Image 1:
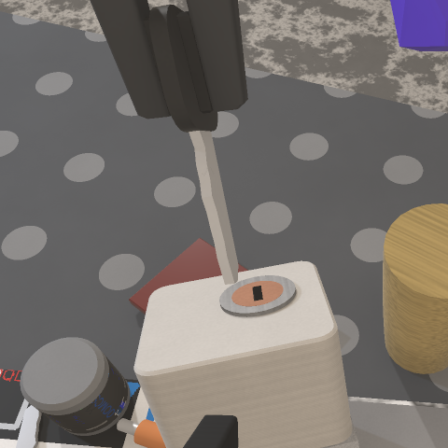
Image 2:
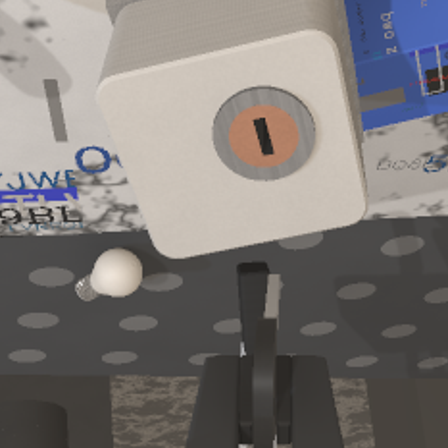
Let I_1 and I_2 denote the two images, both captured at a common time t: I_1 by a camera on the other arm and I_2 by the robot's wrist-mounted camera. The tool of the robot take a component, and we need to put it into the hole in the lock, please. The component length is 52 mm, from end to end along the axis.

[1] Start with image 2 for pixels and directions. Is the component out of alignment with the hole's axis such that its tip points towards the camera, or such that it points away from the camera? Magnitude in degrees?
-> away, 14.8°
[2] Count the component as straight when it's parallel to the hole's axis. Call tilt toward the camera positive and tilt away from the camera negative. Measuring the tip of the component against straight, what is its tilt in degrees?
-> -14.8°
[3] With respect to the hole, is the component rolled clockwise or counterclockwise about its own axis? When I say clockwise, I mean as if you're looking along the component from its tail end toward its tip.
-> clockwise
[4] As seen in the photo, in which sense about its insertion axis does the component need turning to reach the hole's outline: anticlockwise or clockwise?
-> anticlockwise
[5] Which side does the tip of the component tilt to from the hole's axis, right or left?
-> right
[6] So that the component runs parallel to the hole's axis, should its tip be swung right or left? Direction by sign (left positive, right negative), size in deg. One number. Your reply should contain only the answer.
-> 2.3
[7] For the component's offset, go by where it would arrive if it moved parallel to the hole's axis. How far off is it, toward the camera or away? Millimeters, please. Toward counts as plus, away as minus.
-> -25.5 mm
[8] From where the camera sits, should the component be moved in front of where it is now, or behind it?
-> in front
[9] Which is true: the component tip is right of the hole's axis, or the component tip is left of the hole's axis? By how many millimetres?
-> right, 2.4 mm
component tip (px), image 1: (231, 282)
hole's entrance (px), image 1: (257, 293)
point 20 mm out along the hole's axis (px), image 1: (241, 224)
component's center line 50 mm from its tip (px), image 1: (176, 23)
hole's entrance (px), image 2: (263, 136)
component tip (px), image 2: (274, 286)
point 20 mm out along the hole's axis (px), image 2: (263, 192)
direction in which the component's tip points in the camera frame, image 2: [0.04, -0.49, 0.87]
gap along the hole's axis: 16.6 mm
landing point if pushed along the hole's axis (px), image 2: (274, 239)
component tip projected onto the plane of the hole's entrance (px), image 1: (247, 345)
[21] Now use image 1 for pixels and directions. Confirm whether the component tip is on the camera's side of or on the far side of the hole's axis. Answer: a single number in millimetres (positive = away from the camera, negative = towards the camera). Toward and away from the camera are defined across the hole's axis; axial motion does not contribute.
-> -25.0
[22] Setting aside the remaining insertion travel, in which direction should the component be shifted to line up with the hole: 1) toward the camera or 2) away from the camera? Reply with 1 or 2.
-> 2
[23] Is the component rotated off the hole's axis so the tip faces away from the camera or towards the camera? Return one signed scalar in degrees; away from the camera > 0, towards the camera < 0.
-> -14.7
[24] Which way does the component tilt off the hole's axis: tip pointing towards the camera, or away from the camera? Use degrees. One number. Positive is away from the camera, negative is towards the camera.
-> -14.7
